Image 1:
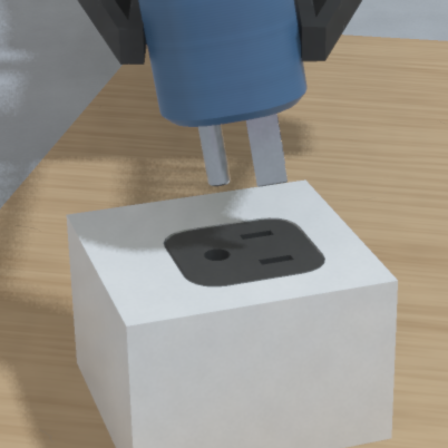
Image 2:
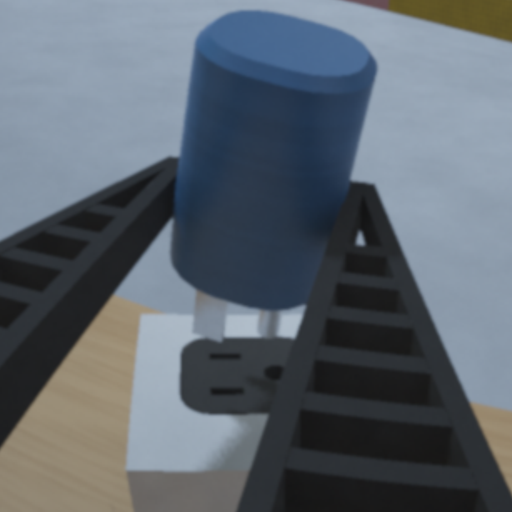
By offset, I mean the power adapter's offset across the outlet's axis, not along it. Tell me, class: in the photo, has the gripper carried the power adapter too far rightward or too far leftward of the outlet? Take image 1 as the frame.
It has carried it too far rightward.
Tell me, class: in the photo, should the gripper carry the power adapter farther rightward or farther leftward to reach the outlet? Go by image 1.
It should carry it farther leftward.
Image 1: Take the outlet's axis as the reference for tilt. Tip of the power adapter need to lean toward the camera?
No
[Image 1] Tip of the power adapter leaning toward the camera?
Yes
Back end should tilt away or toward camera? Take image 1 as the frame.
toward
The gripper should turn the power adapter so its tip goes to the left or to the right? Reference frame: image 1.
So the tip goes to the left.
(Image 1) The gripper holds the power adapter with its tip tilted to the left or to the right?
The tip is tilted to the right.
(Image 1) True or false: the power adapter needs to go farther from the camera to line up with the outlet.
False
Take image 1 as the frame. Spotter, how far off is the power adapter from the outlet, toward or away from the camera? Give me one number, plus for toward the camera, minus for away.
-3 mm
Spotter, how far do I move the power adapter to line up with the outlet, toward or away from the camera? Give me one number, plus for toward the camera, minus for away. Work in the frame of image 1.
+3 mm
